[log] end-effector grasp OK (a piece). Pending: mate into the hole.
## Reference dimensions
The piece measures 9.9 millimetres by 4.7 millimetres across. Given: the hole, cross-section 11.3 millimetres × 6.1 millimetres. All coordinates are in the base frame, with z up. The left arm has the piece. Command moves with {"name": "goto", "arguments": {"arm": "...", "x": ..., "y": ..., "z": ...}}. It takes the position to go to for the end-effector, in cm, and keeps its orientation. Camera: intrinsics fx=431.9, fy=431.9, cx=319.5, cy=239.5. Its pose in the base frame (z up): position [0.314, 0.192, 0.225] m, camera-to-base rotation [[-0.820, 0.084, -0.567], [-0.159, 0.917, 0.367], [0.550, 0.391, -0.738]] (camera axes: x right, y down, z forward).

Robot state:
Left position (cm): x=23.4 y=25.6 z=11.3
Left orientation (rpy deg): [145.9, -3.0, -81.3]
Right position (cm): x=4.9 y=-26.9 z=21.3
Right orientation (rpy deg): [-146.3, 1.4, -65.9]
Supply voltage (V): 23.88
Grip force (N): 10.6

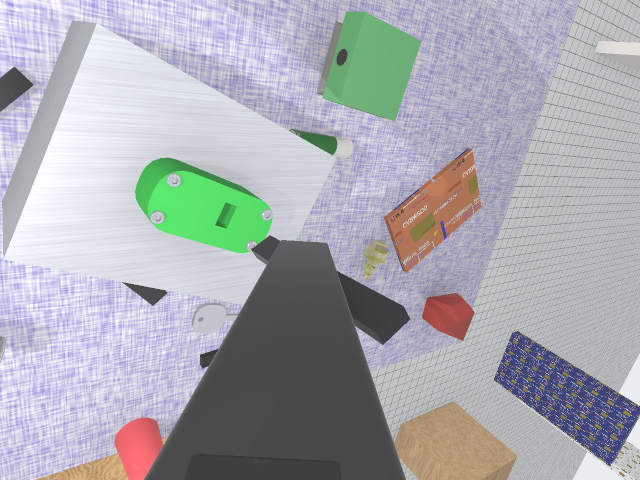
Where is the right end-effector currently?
x=4.9 y=-26.9 z=21.3
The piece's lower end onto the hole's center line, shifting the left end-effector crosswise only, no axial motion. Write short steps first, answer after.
Now at x=23.4 y=25.6 z=11.3
Move by x=0.6 y=-0.4 z=0.0
x: 23.4 + 0.6 = 24.0
y: 25.6 - 0.4 = 25.2
z: 11.3 + 0.0 = 11.3
=> {"name": "goto", "arguments": {"arm": "left", "x": 24.0, "y": 25.2, "z": 11.3}}
